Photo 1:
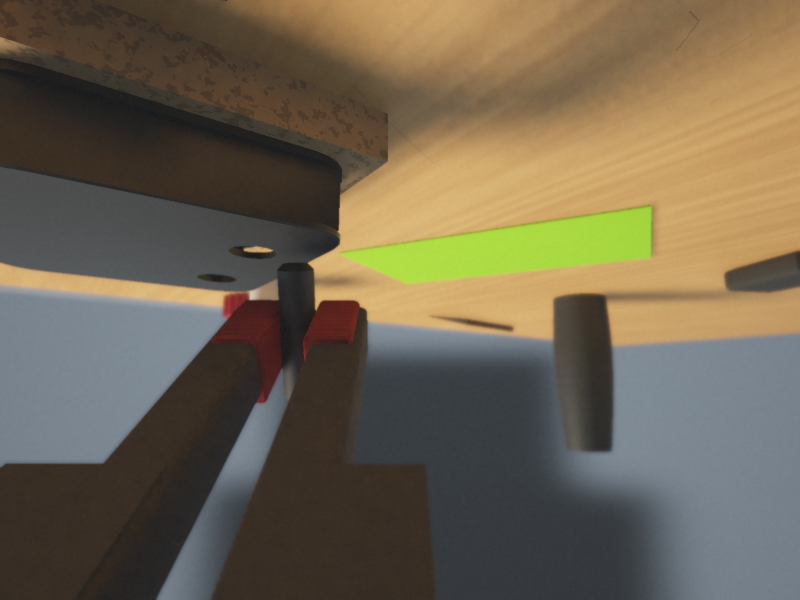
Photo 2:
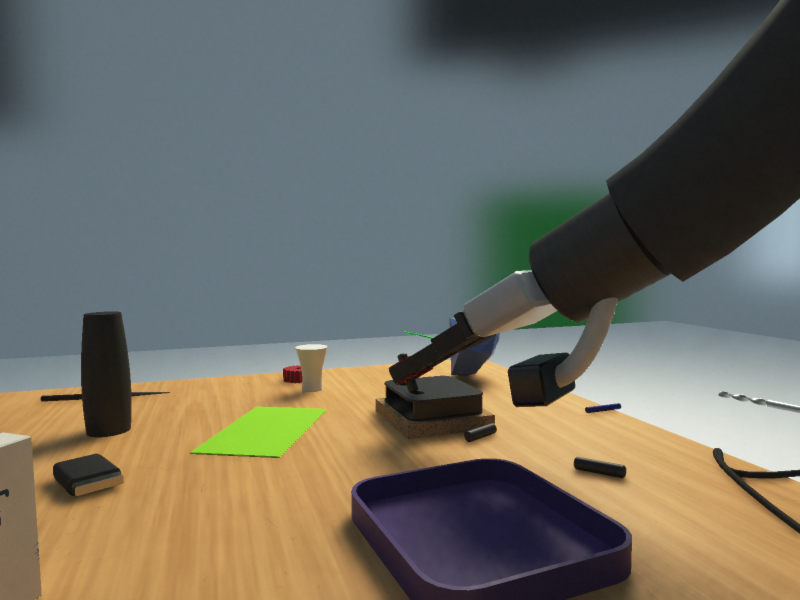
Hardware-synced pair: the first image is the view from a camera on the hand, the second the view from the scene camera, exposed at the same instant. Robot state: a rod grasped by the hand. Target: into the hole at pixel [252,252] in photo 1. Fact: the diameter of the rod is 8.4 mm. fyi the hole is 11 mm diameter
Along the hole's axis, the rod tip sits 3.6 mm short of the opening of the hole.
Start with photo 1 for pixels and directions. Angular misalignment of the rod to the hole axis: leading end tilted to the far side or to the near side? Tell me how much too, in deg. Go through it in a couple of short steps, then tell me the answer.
If it were straight, the rod would be seen about 76° from end-on
It's seen about 96° from end-on
Its rear end leans 96 - 76 = 20° to the far side, so its leading end points to the near side
Answer: 20° to the near side

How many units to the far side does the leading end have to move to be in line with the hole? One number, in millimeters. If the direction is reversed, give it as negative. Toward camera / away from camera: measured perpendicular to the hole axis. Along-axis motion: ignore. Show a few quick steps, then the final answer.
Photo 1: leading end at (295, 263), hole at (252, 252)
Photo 2: leading end at (414, 391), hole at (417, 392)
Let g be the gap along the axis, d the offset away from photo 1's camera, and s the offset to the right in photo 1
s ≈ 9.7 mm
In photo 1 it looks 1.7 mm out along the axis: 0.96 g + 0.26 d - 0.01 s = 1.7
In photo 2 it looks -3.1 mm across the axis (right is positive): -0.65 d - 0.76 s = -3.1
Solving: g = 3.7 mm, d = -6.6 mm
Answer: 6.6

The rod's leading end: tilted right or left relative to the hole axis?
Left

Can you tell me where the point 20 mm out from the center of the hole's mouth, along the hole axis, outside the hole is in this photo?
(247, 336)

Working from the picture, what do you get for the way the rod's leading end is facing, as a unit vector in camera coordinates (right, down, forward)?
[-0.01, -0.98, -0.19]

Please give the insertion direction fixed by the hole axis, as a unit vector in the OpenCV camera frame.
[0.00, -0.98, 0.18]

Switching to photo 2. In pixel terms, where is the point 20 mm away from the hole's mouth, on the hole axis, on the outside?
(417, 369)

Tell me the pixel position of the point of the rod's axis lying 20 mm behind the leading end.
(406, 368)

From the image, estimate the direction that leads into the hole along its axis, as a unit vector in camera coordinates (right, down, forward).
[0.01, 1.00, 0.09]

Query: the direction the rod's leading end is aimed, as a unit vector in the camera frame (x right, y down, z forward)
[0.31, 0.94, -0.13]

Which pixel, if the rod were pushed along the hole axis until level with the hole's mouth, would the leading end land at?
(414, 396)

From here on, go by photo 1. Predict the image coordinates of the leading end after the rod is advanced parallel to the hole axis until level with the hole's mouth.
(296, 248)

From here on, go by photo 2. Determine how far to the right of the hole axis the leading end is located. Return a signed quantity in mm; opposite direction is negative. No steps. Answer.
-3.1

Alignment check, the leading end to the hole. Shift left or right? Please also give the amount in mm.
3.1 mm right

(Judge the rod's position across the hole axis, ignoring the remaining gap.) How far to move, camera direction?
11.3 mm away from the camera.

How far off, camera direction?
11.3 mm too close to the camera.
